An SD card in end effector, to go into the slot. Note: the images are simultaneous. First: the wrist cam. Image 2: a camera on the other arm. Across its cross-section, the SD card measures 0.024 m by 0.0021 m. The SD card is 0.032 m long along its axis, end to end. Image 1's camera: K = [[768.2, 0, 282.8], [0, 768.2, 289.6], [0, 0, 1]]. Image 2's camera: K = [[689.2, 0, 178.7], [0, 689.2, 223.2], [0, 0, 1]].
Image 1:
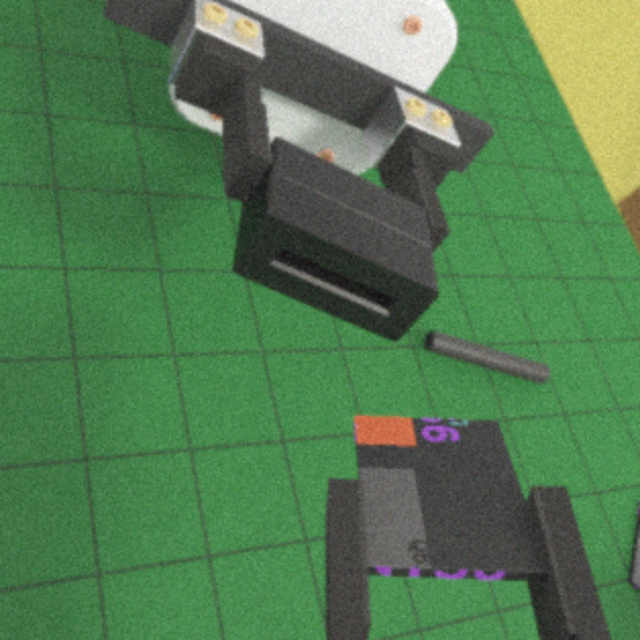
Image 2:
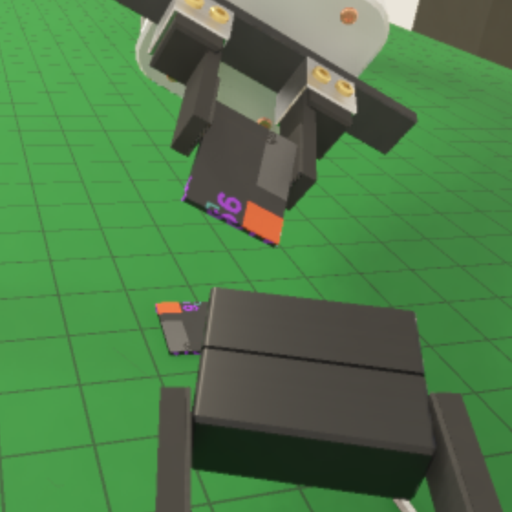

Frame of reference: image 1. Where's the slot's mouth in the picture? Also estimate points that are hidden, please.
x=336, y=282

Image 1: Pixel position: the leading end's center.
x=425, y=422

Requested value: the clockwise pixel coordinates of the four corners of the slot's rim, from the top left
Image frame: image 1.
x=282, y=251, x=396, y=302, x=387, y=312, x=274, y=262

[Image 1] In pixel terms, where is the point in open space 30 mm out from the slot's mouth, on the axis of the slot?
x=337, y=404

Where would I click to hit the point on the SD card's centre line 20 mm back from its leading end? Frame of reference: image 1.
x=443, y=508

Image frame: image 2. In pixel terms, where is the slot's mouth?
x=306, y=326

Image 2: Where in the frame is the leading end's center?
x=230, y=223

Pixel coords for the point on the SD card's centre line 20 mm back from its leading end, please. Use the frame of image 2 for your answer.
x=246, y=158

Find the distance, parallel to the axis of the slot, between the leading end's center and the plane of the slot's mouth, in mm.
27.0 mm

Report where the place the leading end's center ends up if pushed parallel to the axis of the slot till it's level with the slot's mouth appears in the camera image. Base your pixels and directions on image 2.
x=218, y=313

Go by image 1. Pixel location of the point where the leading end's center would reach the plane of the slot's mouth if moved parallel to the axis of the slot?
x=412, y=314

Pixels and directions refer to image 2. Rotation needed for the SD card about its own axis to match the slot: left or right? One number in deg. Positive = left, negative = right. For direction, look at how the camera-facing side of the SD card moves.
27

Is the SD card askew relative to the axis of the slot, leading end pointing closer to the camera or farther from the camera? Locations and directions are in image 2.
Farther

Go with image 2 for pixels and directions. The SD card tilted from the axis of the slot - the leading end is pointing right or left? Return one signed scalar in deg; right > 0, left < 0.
-6

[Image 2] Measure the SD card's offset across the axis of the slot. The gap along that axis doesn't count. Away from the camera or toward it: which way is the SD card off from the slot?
toward

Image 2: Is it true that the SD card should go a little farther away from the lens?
Yes

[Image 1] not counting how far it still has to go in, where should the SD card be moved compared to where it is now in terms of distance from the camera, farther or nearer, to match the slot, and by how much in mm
nearer, 9.3 mm

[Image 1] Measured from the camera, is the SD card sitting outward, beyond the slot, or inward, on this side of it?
Outward
